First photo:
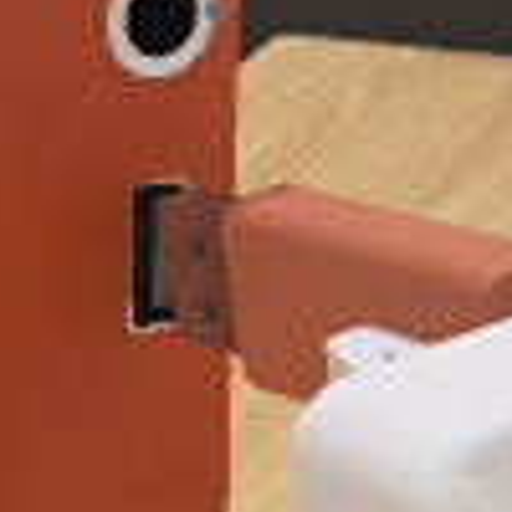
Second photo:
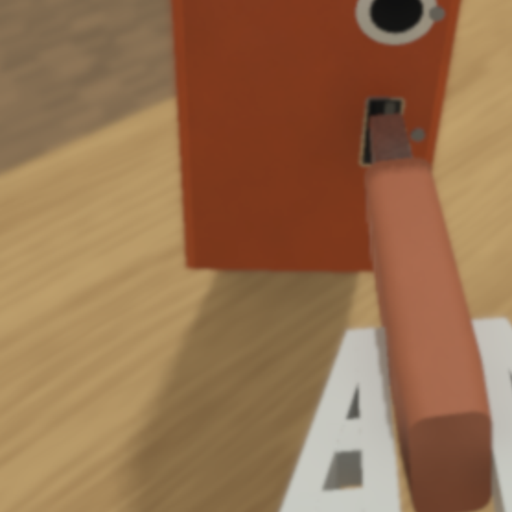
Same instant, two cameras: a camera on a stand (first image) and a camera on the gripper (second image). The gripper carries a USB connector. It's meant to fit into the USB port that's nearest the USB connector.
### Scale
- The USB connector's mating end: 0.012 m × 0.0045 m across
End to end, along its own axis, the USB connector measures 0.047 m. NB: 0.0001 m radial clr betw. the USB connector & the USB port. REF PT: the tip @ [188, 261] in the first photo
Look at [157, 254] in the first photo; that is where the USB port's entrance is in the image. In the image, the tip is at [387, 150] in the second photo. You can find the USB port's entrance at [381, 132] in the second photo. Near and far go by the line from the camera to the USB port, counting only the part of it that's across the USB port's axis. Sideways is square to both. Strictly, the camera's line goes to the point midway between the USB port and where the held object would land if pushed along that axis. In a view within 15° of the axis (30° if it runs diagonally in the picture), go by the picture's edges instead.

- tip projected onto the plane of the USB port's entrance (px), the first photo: [163, 249]
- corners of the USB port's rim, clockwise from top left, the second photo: [368, 98], [402, 99], [393, 165], [361, 164]
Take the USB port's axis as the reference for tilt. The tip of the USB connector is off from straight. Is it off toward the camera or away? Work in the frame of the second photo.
away
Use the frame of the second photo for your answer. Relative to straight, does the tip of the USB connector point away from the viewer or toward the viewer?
away
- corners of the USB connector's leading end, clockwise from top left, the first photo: [154, 199], [199, 184], [221, 322], [176, 338]
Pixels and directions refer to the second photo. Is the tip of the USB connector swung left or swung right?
It's swung left.
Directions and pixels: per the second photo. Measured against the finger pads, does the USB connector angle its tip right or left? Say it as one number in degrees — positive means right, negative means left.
-3.0
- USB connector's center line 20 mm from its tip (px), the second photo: [408, 253]
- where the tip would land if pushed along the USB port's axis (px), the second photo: [385, 130]
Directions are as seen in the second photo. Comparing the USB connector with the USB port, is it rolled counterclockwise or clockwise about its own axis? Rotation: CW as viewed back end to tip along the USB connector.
counterclockwise
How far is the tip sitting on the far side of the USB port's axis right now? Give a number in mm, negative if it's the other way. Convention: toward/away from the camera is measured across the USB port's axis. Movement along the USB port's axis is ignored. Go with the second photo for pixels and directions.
-0.3
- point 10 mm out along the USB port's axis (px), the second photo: [386, 183]
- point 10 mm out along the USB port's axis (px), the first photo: [220, 286]
